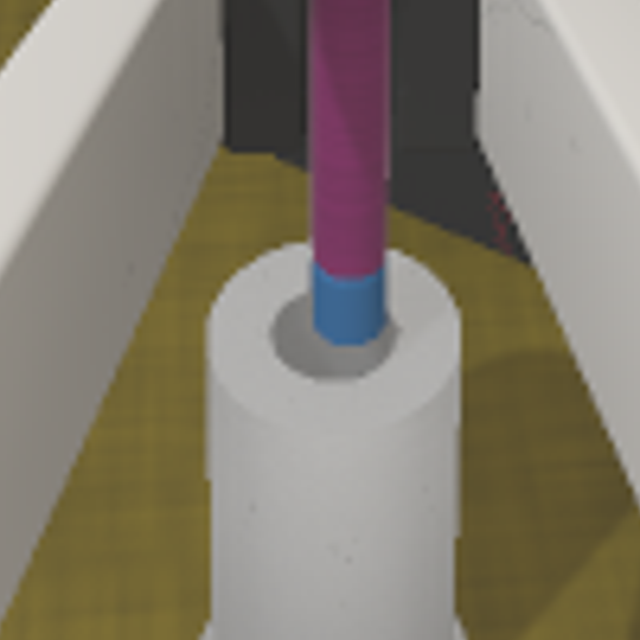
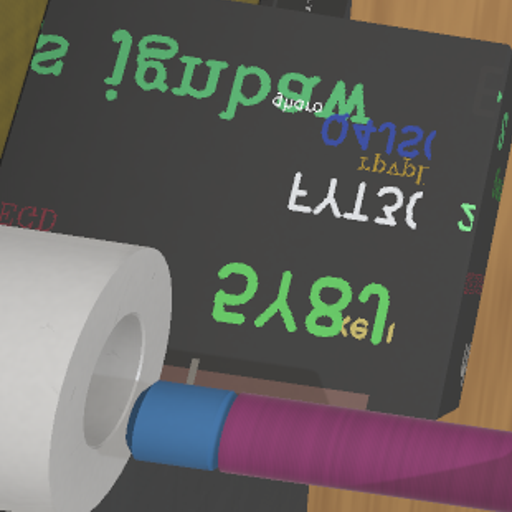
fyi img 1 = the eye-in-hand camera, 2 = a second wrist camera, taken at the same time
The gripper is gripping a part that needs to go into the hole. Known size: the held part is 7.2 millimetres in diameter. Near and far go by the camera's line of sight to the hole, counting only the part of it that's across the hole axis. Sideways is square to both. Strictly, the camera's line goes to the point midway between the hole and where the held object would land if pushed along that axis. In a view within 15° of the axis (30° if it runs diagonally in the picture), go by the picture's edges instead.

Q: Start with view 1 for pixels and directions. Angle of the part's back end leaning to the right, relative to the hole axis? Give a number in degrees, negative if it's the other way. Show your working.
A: Leading end at (349, 325)
30 mm back along its center line: (351, 66)
If it were straight, that would be at (351, 66)
The difference has a component of 0.0 px to the left
At about 10.89 px/mm, that's 0.0 / 10.89 = 0.0 mm
Its back end leans asin(0.0 / 30) = 0° that way
So: 0

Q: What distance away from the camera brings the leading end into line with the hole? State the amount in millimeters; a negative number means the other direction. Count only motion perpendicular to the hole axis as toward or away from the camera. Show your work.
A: View 1: leading end at (349, 325), hole at (334, 331)
View 2: leading end at (138, 418), hole at (115, 379)
Let g be the gap along the axis, d the offset away from view 1's camera, and s the offset to the right in view 1
s ≈ 1.5 mm
In view 1 it looks 0.4 mm out along the axis: 0.72 g + 0.69 d = 0.4
In view 2 it looks 2.9 mm out along the axis: 0.94 g + 0.26 d + 0.2 s = 2.9
Solving: g = 3.7 mm, d = -3.2 mm
So: +3.2

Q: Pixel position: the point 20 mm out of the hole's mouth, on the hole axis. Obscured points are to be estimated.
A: (334, 164)

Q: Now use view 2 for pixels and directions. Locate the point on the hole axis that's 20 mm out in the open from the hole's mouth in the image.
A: (322, 409)

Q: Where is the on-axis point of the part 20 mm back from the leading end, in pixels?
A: (349, 448)

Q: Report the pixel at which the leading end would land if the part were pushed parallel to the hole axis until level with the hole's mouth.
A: (99, 412)

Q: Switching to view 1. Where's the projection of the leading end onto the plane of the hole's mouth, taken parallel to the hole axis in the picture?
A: (349, 355)

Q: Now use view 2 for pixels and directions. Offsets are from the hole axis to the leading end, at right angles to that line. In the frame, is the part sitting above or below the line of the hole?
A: Below
